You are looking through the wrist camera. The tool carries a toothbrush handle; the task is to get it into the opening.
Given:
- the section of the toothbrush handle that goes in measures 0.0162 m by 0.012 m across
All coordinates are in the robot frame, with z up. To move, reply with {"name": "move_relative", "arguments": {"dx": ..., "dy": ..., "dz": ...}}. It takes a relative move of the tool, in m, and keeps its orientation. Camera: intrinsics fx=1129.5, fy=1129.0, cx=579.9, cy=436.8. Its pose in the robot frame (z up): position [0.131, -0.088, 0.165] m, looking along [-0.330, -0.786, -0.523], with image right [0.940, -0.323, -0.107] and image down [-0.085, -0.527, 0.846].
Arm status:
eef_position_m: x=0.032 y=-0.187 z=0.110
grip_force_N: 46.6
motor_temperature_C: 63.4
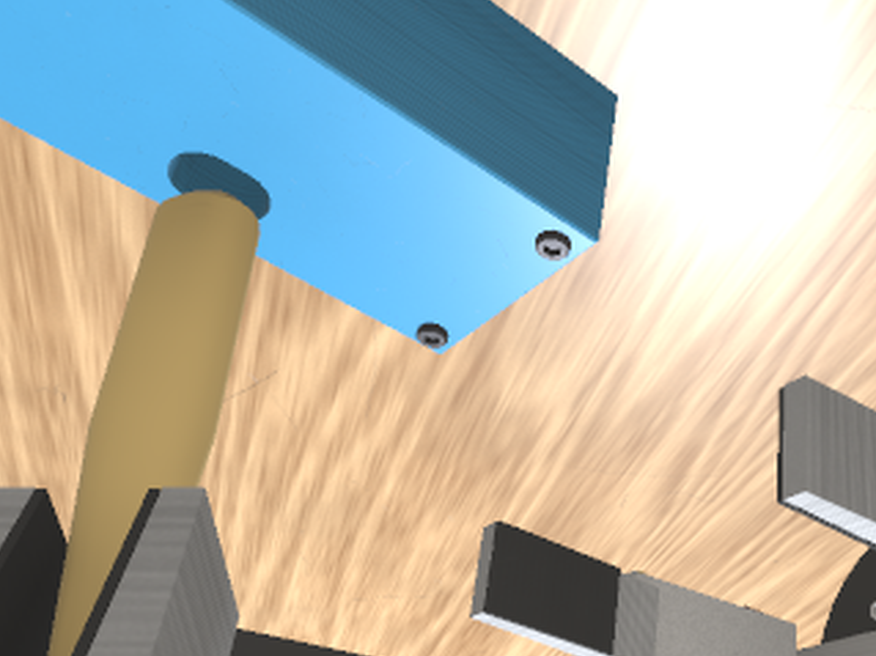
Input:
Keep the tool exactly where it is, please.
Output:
{"name": "move_relative", "arguments": {"dx": 0.000, "dy": 0.000, "dz": 0.000}}
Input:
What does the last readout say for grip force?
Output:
46.6 N
